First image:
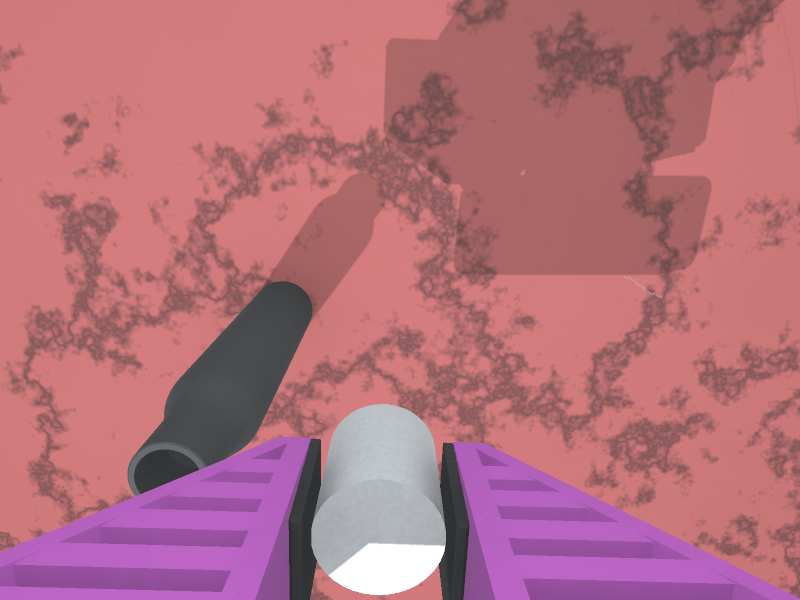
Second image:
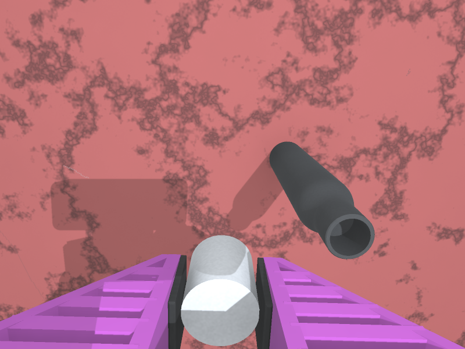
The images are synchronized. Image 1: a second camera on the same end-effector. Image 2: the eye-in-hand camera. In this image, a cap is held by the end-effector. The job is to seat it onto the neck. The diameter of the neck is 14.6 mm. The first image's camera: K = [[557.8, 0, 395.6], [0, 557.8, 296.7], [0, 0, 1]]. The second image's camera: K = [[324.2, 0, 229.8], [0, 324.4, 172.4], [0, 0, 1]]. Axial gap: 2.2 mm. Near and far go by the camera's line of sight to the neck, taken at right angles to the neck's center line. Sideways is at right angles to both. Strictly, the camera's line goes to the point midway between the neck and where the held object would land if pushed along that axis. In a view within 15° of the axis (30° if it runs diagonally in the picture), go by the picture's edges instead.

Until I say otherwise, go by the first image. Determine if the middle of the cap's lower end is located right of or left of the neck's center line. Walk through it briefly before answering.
Leading end at [382, 451], neck at [168, 479]
Gap along the axis ≈ 2.2 mm
Pushed straight on, it lands at [382, 444]
Its miss has a component of 188.1 px right
Scale that way ≈ 5.75 px/mm
Offset = 188.1 / 5.75 = 32.7 mm
Final answer: right
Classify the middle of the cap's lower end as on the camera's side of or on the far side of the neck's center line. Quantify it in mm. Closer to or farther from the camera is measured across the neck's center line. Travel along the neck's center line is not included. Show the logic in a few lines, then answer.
The first image: leading end at [382, 451], neck at [168, 479]
The second image: leading end at [221, 262], neck at [350, 237]
Let g be the gap along the axis, d the offset away from the first image's camera, and s the offset to the right in the first image
s ≈ 32.7 mm
In the first image it looks -19.9 mm out along the axis: 0.62 g + 0.76 d - 0.18 s = -19.9
In the second image it looks -14.8 mm out along the axis: 0.54 g - 0.4 d - 0.74 s = -14.8
Solving: g = 2.3 mm, d = -20.3 mm
Final answer: 20.3 mm to the camera's side
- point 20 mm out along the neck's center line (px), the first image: [113, 561]
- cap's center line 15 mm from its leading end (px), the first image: [379, 506]
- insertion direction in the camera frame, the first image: [0.00, -0.26, 0.97]
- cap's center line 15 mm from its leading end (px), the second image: [220, 294]
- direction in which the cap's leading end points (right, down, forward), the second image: [-0.01, -0.26, 0.97]
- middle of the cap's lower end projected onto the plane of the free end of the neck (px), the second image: [221, 258]
